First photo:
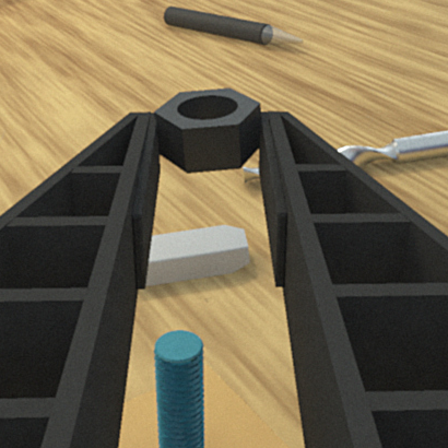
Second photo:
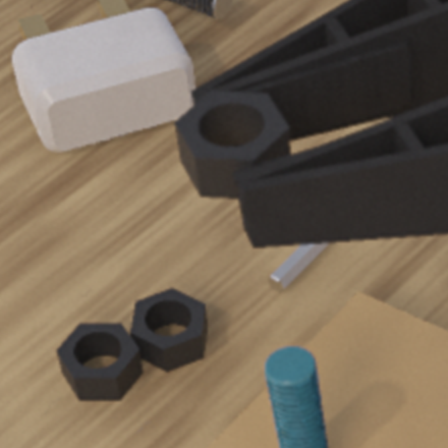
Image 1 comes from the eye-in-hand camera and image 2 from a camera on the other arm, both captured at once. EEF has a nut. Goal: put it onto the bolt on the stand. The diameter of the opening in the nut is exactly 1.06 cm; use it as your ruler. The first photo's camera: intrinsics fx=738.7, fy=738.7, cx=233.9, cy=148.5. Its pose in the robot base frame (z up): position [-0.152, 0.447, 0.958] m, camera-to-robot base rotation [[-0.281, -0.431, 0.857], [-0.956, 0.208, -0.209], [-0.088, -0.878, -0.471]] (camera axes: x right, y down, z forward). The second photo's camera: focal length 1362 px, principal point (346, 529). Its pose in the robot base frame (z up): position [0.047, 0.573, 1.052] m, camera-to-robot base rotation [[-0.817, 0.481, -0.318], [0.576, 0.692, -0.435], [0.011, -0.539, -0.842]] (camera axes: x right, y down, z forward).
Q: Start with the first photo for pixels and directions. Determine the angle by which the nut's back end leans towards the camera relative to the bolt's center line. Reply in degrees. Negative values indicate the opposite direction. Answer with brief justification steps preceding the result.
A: If it were straight, the nut would be seen about 66° from end-on
It's seen about 63° from end-on
Its back end leans 66 - 63 = 3° towards the camera, so its leading end points away from the camera
Answer: 3
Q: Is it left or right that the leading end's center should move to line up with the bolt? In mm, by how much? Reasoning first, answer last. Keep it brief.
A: Leading end at (210, 151), bolt at (178, 344)
Gap along the axis ≈ 41.2 mm
Pushed straight on, it lands at (212, 337)
Its miss has a component of 33.4 px right
Scale that way ≈ 5.02 px/mm
Offset = 33.4 / 5.02 = 6.7 mm
Answer: 6.7 mm left
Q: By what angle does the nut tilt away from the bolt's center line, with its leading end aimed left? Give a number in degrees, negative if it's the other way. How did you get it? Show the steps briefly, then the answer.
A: Leading end at (210, 151)
10 mm back along its center line: (206, 99)
If it were straight, that would be at (210, 98)
The difference has a component of 3.6 px left
At about 5.82 px/mm, that's 3.6 / 5.82 = 0.6 mm
Its back end leans asin(0.6 / 10) = 3° that way, so its leading end points right
Answer: -3
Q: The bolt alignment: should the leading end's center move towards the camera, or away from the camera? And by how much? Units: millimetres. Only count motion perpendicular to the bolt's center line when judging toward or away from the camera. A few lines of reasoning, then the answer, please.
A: The first photo: leading end at (210, 151), bolt at (178, 344)
The second photo: leading end at (236, 166), bolt at (289, 363)
Let g be the gap along the axis, d the offset away from the first photo's camera, and s the offset to the right in the first photo
s ≈ 6.7 mm
In the first photo it looks 33.0 mm out along the axis: 0.78 g + 0.63 d - 0.02 s = 33.0
In the second photo it looks -3.2 mm across the axis (right is positive): -0.97 d - 0.24 s = -3.2
Solving: g = 41.2 mm, d = 1.6 mm
Answer: 1.6 mm towards
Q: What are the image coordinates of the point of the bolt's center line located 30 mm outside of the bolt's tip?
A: (174, 211)
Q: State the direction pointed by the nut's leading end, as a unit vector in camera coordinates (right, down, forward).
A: [0.05, 0.89, 0.45]
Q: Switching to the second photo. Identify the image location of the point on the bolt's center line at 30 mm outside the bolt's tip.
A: (268, 240)
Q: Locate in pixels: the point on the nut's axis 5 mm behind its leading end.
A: (233, 142)
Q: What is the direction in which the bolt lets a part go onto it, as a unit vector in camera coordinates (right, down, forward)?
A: [0.08, 0.59, 0.80]
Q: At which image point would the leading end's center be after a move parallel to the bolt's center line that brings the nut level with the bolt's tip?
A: (268, 343)
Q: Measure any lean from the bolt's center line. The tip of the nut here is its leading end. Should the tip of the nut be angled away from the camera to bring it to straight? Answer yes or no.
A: no
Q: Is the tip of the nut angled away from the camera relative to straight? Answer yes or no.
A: yes
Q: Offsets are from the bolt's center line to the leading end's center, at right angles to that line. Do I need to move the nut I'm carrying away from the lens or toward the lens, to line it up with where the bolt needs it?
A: I need to move it toward the lens.
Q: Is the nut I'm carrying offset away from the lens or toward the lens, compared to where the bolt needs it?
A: It's offset away from the lens.
